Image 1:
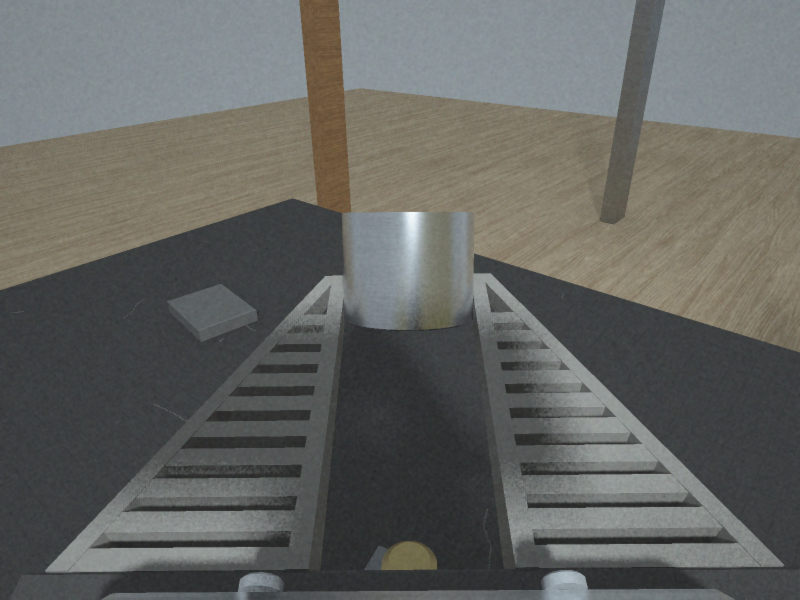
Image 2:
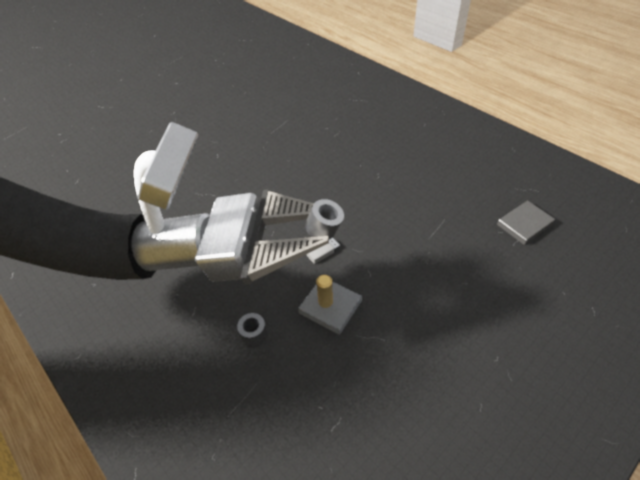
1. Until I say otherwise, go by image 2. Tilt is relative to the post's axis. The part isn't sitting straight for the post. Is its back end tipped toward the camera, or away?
Toward

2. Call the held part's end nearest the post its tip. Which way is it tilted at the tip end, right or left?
left

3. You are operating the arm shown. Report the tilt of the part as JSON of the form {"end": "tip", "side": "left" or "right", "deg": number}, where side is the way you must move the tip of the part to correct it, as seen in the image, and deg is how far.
{"end": "tip", "side": "right", "deg": 20}
